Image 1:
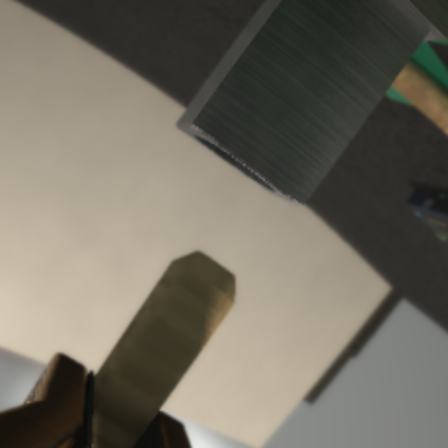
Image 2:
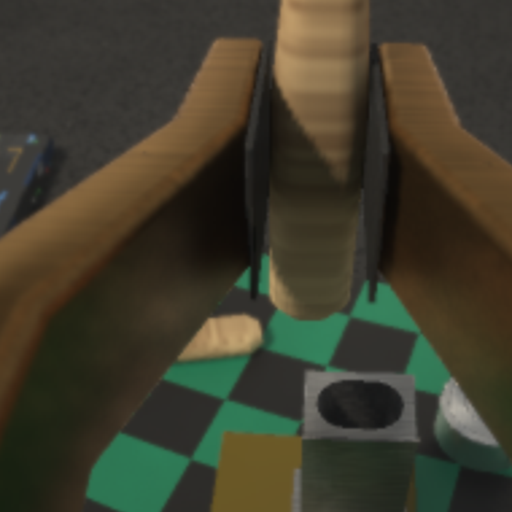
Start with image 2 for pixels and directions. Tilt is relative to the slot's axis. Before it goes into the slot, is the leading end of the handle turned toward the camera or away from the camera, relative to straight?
away
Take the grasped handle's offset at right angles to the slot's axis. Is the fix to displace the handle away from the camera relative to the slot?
No
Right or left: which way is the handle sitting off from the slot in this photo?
left
